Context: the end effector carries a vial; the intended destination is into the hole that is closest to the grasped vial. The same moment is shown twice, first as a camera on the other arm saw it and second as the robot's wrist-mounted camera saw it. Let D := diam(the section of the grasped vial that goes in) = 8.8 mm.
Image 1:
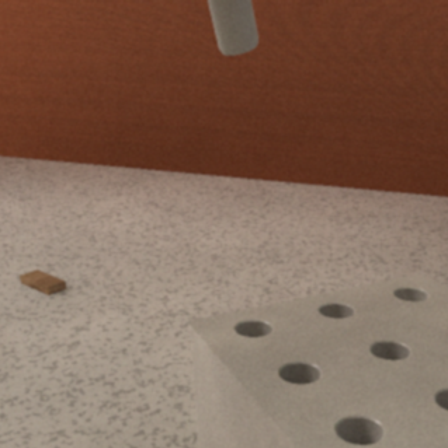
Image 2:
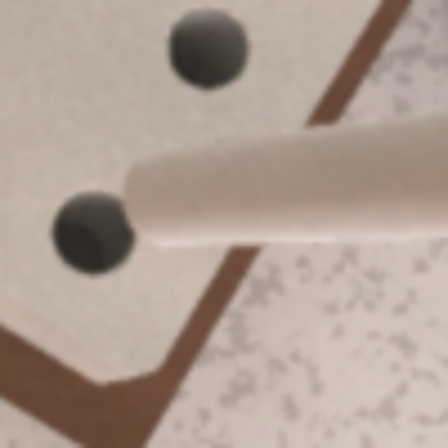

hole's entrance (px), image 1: (253, 328)
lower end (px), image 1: (239, 48)
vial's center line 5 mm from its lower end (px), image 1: (234, 22)
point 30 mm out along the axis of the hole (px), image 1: (253, 218)
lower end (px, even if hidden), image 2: (163, 196)
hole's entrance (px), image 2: (94, 231)
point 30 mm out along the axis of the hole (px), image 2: (117, 207)
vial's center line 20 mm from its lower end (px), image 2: (260, 188)
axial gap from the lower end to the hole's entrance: 67 mm
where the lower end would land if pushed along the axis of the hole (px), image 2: (98, 255)
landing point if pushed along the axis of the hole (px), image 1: (244, 326)
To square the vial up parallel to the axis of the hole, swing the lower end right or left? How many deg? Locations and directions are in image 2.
right, 17°
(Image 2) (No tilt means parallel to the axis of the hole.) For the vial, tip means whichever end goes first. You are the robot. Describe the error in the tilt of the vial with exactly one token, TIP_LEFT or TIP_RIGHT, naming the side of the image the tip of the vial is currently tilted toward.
TIP_LEFT
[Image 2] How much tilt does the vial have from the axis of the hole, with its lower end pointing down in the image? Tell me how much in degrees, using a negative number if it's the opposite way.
-3
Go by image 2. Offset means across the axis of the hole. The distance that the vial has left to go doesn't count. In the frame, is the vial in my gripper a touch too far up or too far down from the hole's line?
down
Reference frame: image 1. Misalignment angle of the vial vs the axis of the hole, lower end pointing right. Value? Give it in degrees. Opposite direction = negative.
12
